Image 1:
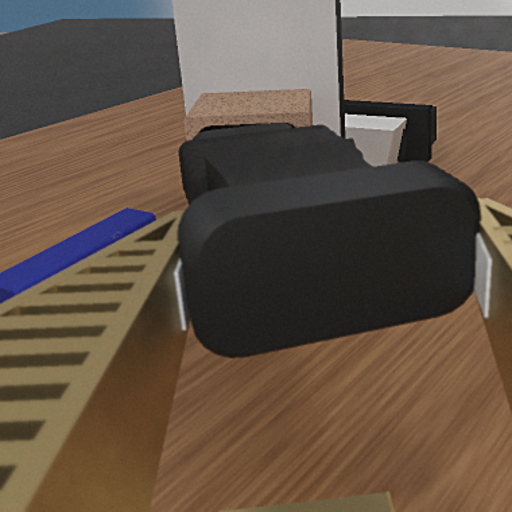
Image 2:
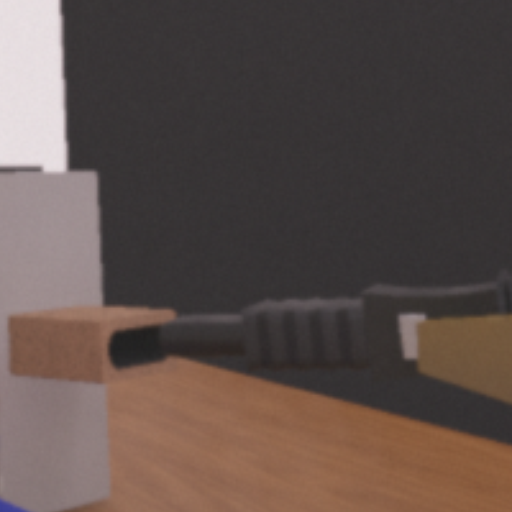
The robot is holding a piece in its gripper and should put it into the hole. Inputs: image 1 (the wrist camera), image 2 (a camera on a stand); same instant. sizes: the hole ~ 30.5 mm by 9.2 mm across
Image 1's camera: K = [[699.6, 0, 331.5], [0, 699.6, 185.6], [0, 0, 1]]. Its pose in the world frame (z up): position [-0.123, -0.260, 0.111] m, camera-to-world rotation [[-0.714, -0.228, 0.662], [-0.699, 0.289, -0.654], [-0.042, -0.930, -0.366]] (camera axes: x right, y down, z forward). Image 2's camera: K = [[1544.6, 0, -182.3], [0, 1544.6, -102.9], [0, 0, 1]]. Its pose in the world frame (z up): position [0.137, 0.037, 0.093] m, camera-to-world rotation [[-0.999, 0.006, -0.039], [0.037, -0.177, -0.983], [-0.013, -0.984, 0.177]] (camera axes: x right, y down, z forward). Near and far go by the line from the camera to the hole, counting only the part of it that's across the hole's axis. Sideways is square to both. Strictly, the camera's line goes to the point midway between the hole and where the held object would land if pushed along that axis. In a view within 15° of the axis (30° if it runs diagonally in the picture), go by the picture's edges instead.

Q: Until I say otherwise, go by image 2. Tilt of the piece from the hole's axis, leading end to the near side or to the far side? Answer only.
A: near side

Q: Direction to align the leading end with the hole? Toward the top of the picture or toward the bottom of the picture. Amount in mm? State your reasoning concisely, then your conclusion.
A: Leading end at (173,336), hole at (140,346)
Gap along the axis ≈ 10.2 mm
Pushed straight in, it lands at (139,333)
Its miss has a component of 12.3 px toward the top of the picture
Scale that way ≈ 3.92 px/mm
Offset = 12.3 / 3.92 = 3.1 mm
Final answer: down, 3.1 mm

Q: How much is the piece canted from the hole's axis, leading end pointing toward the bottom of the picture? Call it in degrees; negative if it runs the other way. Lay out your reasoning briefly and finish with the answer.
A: Leading end at (173,336)
50 mm back along its center line: (374,331)
If it were straight, that would be at (358,348)
The difference has a component of 18.6 px toward the top of the picture
At about 4.28 px/mm, that's 18.6 / 4.28 = 4.3 mm
Its rear end leans asin(4.3 / 50) = 5° that way, so its leading end points toward the bottom of the picture
Final answer: 5
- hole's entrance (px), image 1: (248,140)
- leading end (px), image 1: (243,140)
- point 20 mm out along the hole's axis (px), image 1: (240,162)
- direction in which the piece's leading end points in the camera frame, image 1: [-0.30, -0.29, 0.91]
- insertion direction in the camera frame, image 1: [-0.01, -0.37, 0.93]
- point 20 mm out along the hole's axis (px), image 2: (208,351)
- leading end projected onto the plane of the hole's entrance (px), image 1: (246,130)

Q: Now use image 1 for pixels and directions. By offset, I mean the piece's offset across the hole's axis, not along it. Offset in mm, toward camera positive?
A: 2.8 mm

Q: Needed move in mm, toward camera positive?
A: -2.8 mm

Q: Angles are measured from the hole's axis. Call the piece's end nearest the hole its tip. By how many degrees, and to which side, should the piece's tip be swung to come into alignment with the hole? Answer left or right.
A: 14 degrees, right

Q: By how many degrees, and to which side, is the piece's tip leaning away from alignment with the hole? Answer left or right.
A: 14 degrees, left
